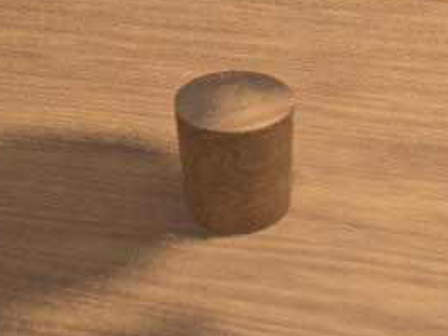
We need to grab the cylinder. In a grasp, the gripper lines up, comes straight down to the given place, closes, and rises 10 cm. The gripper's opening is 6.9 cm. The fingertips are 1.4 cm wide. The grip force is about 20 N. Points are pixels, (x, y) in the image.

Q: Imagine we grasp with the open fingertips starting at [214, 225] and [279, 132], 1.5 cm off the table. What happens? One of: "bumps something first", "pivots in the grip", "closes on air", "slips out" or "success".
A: success
